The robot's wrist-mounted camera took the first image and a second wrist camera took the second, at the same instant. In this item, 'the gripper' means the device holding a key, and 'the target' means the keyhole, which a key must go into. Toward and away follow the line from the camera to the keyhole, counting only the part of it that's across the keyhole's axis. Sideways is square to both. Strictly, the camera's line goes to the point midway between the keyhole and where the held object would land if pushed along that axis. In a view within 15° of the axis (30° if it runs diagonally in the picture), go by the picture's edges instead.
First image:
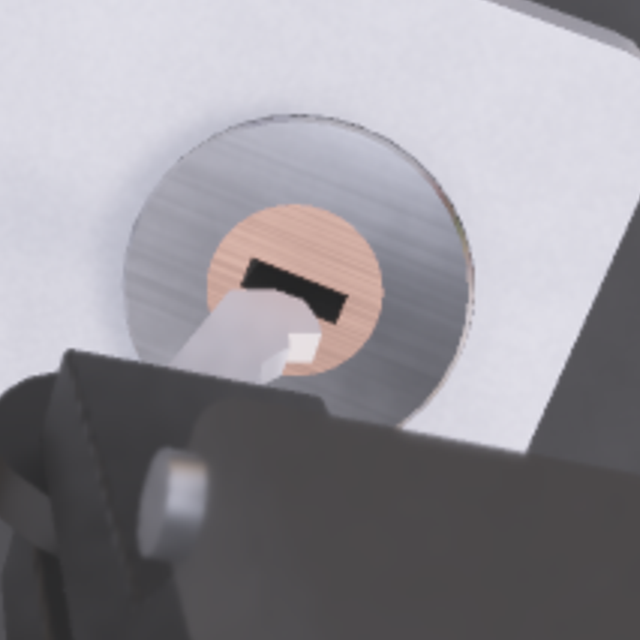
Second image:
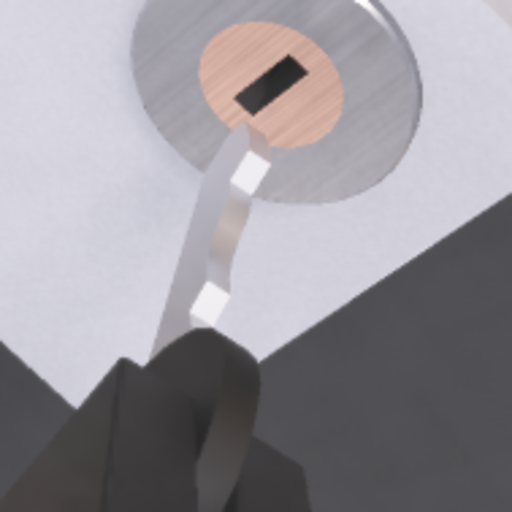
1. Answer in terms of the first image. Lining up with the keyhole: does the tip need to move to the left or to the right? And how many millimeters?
0 mm
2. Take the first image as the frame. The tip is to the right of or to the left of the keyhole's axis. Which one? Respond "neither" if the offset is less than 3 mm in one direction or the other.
neither
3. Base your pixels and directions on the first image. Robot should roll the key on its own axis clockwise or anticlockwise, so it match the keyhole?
clockwise
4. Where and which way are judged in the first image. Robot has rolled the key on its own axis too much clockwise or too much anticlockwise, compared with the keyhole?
anticlockwise
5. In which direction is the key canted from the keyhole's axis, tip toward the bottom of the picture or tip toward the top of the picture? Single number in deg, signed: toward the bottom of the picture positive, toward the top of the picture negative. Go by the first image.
-8
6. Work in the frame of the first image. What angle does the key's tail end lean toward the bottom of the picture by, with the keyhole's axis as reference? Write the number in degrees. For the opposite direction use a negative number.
8
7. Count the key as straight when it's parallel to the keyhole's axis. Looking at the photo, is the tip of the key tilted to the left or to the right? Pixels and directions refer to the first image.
To the right.
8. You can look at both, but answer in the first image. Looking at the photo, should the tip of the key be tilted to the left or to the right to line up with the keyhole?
To the left.
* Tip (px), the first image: (284, 308)
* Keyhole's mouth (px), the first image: (293, 290)
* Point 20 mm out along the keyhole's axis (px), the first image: (264, 335)
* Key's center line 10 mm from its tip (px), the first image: (253, 350)
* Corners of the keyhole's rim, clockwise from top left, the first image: (251, 256), (348, 295), (335, 325), (239, 286)
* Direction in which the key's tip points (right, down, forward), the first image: [0.39, -0.31, 0.87]
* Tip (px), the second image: (247, 134)
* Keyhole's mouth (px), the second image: (270, 85)
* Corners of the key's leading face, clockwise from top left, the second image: (229, 133), (244, 120), (265, 134), (250, 147)
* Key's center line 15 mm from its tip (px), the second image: (210, 263)
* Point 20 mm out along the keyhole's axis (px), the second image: (201, 220)
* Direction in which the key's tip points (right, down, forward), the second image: [0.20, -0.59, 0.78]
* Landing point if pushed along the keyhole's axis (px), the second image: (272, 85)
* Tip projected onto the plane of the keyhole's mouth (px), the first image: (294, 292)
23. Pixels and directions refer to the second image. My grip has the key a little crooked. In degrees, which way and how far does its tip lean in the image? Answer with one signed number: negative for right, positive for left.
8°
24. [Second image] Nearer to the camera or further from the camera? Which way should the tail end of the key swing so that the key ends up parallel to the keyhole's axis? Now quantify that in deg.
Nearer, 7 degrees
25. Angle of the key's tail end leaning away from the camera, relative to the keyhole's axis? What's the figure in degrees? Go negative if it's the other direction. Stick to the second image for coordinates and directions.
7
